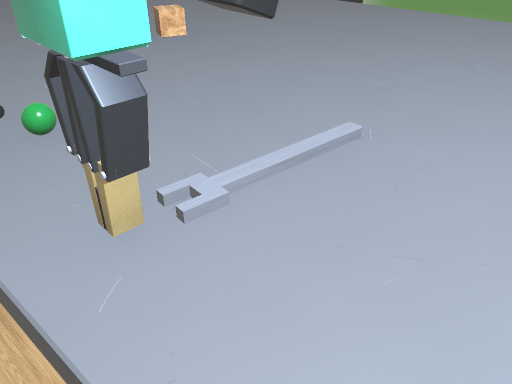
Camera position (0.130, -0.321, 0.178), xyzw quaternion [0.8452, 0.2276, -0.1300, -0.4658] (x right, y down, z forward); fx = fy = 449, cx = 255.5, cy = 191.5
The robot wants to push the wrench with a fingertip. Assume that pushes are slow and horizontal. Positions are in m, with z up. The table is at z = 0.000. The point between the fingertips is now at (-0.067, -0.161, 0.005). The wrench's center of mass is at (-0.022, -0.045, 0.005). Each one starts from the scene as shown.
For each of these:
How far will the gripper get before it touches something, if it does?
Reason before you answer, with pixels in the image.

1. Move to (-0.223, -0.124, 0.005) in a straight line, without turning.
Path of the gripper's tip: (121, 222) to (20, 148)
Height above the table: 0.005 m to 0.005 m
Nothing is in the way.
Answer: All the way

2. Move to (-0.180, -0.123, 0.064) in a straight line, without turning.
Path of the gripper's tip: (121, 222) to (34, 89)
Height above the table: 0.005 m to 0.064 m
Nothing is in the way.
Answer: All the way
